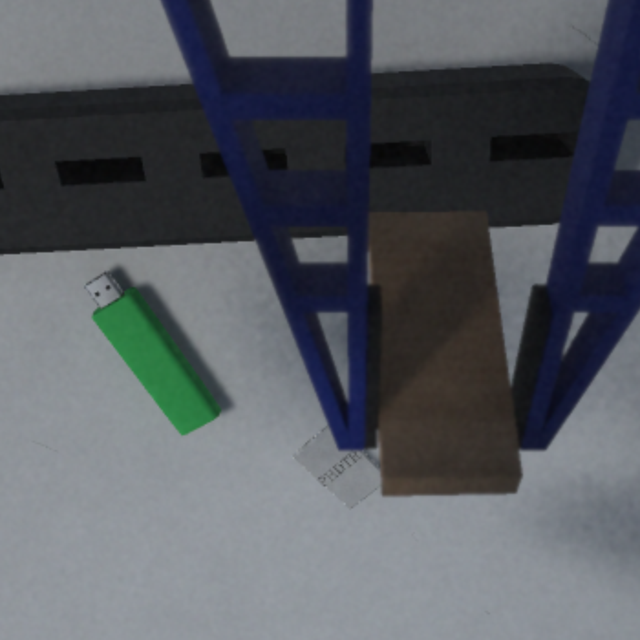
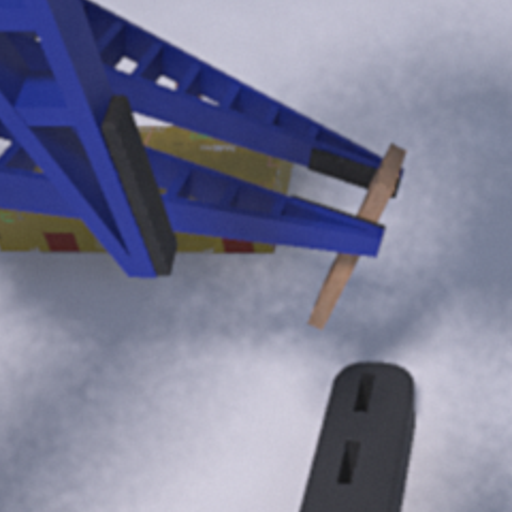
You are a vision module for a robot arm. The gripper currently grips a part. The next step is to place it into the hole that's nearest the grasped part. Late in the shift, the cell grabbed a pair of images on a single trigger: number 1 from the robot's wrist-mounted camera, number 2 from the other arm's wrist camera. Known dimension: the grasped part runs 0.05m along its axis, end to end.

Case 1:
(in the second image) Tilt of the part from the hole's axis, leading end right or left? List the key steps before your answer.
Leading end at (322, 306)
50 mm back along its center line: (392, 166)
If it were straight, that would be at (301, 142)
The difference has a component of 86.9 px right
At about 4.18 px/mm, that's 86.9 / 4.18 = 20.8 mm
Its rear end leans asin(20.8 / 50) = 25° that way, so its leading end points left
Answer: Left
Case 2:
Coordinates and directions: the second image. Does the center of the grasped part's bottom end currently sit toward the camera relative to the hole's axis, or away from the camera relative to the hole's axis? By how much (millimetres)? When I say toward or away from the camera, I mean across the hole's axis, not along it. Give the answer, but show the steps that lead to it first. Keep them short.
Leading end at (322, 306), hole at (348, 461)
Gap along the axis ≈ 63.1 mm
Pushed straight in, it lands at (341, 453)
Its miss has a component of 8.5 px away from the camera
Scale that way ≈ 2.27 px/mm
Offset = 8.5 / 2.27 = 3.7 mm
Answer: 3.7 mm away
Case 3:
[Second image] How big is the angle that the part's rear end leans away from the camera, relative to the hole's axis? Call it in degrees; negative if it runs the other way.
-7
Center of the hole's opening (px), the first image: (388, 155)
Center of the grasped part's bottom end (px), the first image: (426, 222)
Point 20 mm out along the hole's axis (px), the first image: (393, 177)
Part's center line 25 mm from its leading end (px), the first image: (437, 343)
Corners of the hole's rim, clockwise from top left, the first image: (345, 145), (431, 140), (431, 164), (346, 169)
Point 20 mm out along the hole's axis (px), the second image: (344, 419)
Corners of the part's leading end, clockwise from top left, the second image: (323, 282), (337, 288), (322, 330), (307, 324)
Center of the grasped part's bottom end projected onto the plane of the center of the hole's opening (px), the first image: (402, 139)
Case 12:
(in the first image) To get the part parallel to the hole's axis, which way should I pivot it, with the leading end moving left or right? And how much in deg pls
1° right
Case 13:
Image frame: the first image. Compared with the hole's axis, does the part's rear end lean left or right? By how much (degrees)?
1° right
